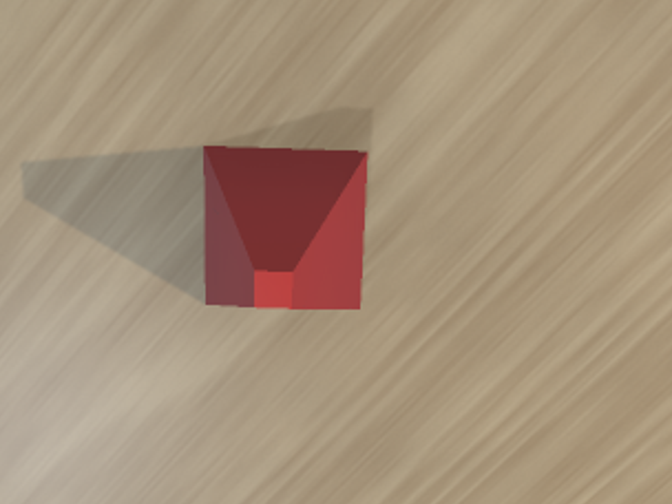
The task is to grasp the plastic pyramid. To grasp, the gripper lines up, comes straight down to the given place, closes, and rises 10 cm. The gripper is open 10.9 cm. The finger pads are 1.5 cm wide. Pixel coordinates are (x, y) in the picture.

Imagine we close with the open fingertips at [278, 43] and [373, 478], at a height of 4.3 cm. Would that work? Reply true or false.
true
